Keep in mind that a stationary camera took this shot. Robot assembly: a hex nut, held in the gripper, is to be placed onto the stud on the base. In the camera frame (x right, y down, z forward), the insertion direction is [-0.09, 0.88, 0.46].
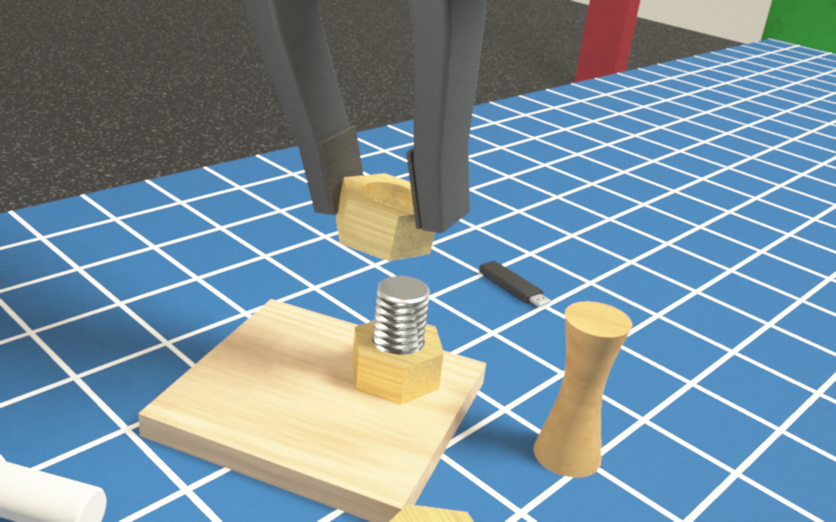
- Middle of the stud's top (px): [403, 287]
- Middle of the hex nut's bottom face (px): [382, 237]
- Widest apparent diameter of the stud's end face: 49 px
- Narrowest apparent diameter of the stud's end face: 24 px
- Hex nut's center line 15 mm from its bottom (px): [390, 199]
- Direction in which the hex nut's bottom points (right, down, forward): [-0.20, 0.88, 0.43]
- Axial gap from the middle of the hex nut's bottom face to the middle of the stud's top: 21.0 mm
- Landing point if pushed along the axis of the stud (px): [377, 288]
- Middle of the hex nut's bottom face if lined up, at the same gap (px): [409, 237]
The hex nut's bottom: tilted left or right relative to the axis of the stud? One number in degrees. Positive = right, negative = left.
-6
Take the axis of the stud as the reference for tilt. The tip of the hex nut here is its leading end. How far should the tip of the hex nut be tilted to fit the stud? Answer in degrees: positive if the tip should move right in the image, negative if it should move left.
+6°
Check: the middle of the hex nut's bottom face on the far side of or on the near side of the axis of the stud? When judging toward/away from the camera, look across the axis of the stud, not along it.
Near side
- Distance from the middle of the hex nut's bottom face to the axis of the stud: 9.8 mm
